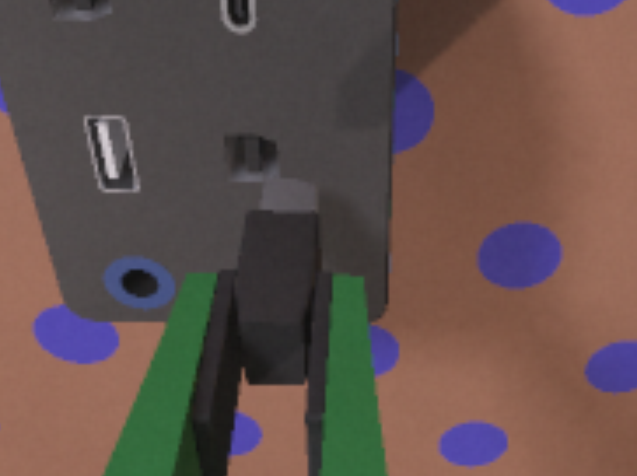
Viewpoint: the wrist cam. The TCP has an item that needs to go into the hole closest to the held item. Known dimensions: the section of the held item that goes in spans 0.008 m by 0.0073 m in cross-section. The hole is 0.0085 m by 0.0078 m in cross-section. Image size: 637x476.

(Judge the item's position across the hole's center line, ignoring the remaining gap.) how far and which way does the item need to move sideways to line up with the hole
6.7 mm left
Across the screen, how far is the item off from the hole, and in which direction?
6.7 mm to the right
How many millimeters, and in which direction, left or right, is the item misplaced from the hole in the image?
6.7 mm, right
